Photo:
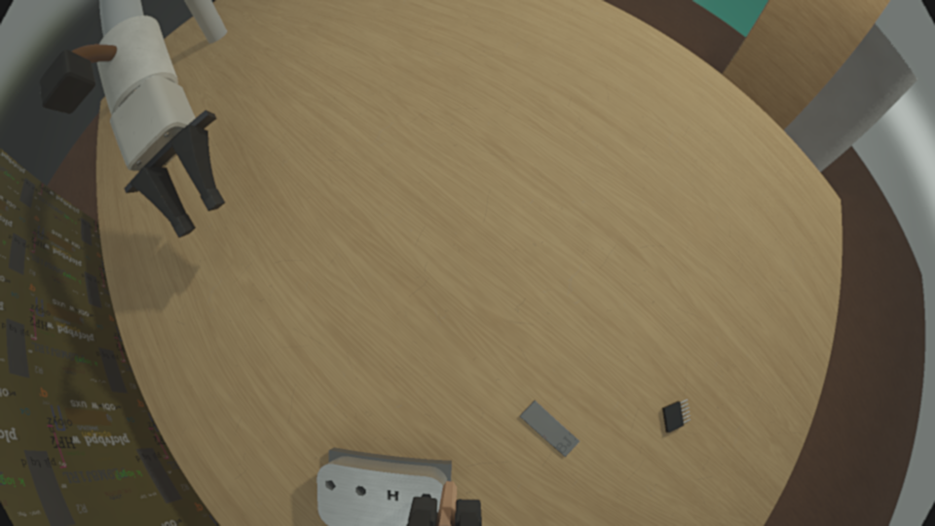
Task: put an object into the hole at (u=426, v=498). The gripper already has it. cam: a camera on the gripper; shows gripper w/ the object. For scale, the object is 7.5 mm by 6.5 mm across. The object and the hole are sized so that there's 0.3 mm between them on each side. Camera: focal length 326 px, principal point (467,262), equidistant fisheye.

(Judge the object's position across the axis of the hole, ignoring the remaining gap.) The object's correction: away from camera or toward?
Away from the camera.
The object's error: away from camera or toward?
Toward the camera.
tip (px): (449,486)
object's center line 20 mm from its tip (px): (448,499)
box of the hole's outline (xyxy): [419, 493, 432, 504]
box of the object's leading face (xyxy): [443, 481, 456, 492]
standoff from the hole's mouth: 22 mm
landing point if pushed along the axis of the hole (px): (451,475)
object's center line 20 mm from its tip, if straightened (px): (448,499)
